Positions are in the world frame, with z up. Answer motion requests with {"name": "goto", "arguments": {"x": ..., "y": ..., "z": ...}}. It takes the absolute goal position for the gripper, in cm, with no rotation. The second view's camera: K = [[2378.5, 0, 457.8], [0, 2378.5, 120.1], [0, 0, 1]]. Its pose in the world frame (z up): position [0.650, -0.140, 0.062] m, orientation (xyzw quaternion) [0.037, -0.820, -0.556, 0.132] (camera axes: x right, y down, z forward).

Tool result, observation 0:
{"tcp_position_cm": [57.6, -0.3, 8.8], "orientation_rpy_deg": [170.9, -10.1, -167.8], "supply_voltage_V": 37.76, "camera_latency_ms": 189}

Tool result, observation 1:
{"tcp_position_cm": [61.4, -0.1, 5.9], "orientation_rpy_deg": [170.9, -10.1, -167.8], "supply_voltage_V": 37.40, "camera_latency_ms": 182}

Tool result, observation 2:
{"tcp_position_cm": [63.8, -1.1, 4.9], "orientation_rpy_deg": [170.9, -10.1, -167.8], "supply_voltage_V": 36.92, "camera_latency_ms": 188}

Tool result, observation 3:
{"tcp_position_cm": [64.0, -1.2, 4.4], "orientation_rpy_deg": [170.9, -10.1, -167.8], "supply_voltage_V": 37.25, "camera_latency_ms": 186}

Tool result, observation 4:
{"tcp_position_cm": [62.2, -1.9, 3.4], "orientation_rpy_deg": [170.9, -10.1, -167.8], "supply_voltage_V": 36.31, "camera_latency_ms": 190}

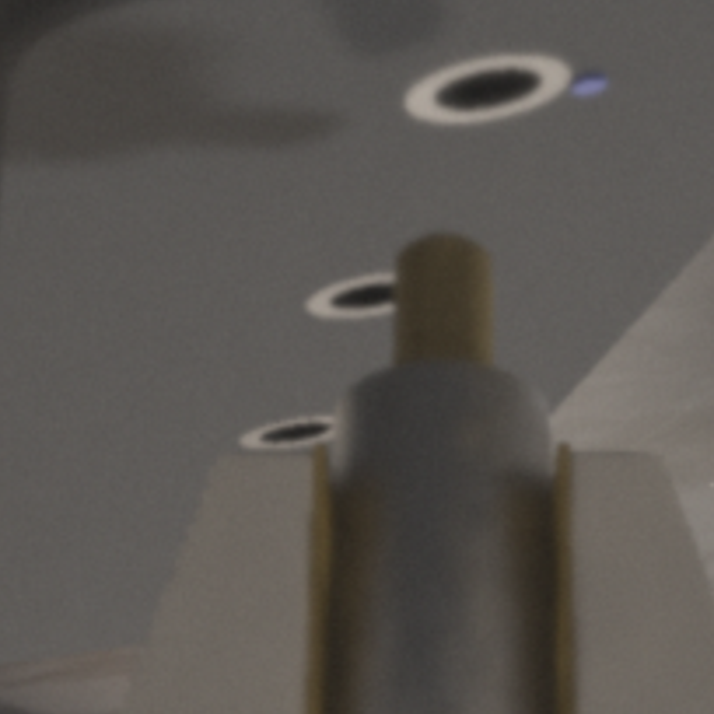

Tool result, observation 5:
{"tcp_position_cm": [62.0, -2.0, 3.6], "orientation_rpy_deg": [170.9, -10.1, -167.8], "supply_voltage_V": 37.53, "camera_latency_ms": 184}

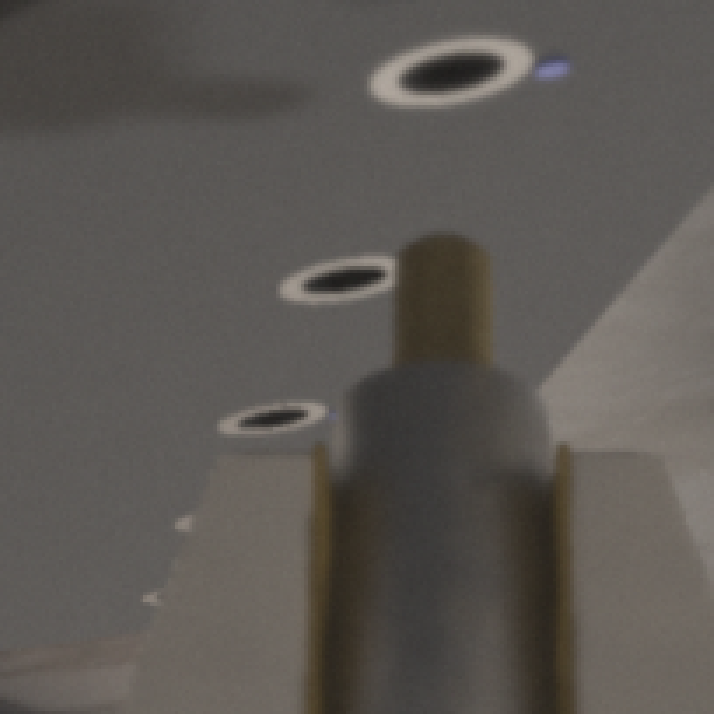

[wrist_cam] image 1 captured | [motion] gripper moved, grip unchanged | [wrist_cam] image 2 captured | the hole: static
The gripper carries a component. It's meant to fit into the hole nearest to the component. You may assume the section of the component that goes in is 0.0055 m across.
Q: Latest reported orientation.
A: [170.9, -10.1, -167.8]
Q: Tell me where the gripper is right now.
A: [62.0, -2.0, 3.6]
